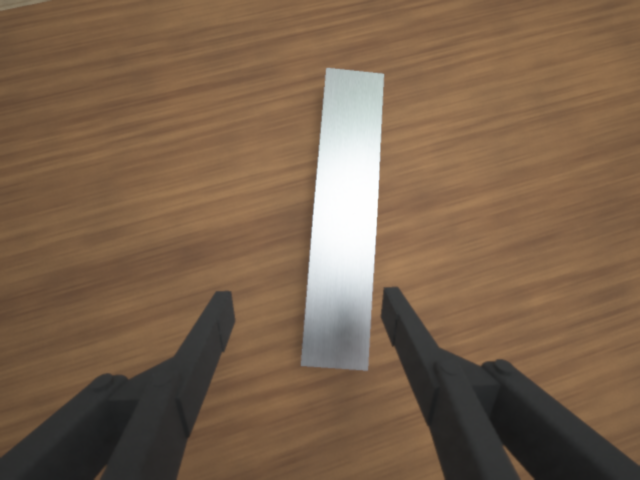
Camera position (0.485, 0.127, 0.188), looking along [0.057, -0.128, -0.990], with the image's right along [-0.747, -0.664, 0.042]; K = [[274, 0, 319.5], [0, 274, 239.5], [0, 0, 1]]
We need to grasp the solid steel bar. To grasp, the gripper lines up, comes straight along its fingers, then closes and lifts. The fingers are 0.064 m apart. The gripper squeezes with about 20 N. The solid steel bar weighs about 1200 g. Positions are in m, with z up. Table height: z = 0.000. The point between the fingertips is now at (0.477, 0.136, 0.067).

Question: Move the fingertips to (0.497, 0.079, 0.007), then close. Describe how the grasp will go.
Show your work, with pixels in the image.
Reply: Open fingertips: (295, 212) and (389, 211)
Their height above the table: 0.007 m
Way in: clear.
The fingers overlap it by 0.020 m from their tips.
Width at the pads: 0.041 m
Once gripped, the pads press on it about 5° from head-on.
Weight: about 1200 g
Center of mass: (343, 212)
The pads can hold that.
Answer: It's held firmly, and lifts cleanly.

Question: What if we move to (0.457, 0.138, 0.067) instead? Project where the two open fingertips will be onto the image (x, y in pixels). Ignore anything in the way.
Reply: (264, 343) and (414, 338)

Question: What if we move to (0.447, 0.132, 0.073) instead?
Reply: (291, 352) and (447, 346)
